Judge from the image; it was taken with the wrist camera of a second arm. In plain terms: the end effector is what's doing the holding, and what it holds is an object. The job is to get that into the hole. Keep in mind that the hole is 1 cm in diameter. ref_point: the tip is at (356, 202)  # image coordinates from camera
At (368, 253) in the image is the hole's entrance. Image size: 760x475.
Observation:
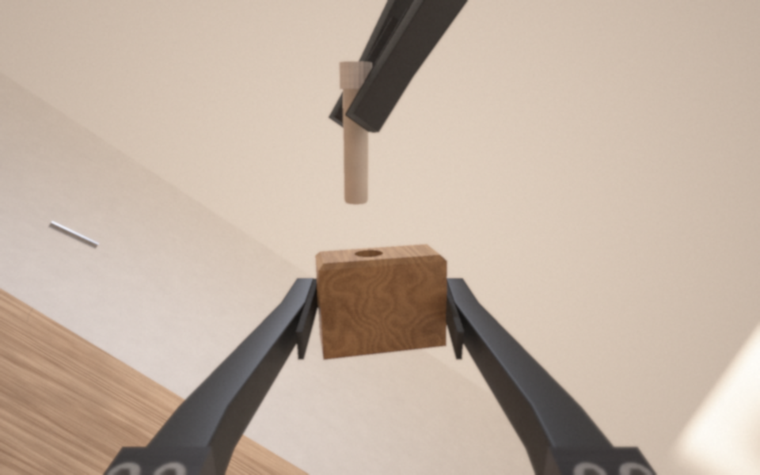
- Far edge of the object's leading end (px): (356, 200)
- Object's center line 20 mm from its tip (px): (355, 141)
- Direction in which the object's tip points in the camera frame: [-0.01, 0.96, 0.28]
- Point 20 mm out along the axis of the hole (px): (367, 195)
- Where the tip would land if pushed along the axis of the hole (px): (357, 254)
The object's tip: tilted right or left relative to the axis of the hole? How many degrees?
1.7° left
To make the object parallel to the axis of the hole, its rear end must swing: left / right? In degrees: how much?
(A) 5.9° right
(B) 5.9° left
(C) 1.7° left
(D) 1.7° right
C
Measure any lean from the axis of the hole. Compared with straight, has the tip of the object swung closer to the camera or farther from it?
farther
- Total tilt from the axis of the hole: 4.2°
